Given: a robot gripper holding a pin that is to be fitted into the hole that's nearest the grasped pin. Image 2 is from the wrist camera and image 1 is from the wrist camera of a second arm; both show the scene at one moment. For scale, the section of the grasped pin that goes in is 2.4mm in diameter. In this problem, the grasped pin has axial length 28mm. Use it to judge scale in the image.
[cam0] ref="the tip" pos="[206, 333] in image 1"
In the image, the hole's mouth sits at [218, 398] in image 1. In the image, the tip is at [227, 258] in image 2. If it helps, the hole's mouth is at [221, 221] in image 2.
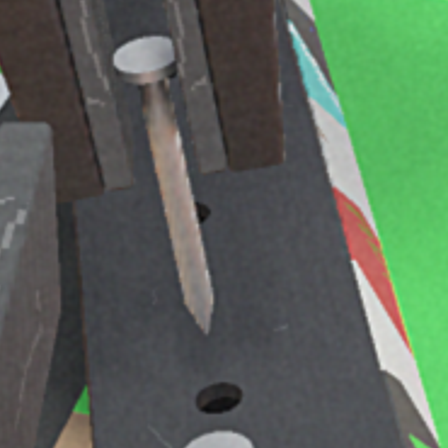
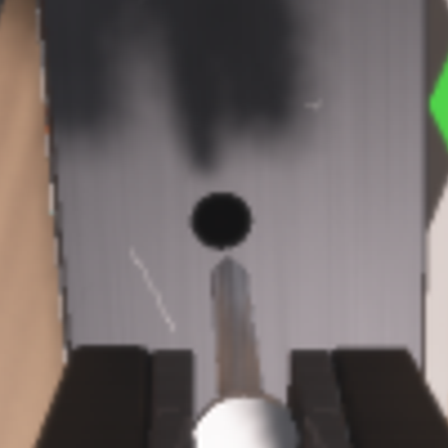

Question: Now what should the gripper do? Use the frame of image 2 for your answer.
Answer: It's lined up and straight, so push it straight in.
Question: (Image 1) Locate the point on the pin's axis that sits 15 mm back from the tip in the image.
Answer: [175, 189]
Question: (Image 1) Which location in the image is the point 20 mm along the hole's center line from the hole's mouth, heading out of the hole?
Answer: [177, 213]
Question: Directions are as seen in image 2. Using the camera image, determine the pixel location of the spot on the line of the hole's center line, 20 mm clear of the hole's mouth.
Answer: [230, 327]
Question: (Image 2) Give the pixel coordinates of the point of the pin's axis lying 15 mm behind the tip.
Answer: [236, 346]
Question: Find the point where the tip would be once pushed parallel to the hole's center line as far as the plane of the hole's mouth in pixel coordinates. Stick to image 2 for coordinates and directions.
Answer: [224, 223]
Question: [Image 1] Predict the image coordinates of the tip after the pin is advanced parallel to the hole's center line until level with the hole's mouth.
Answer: [221, 399]
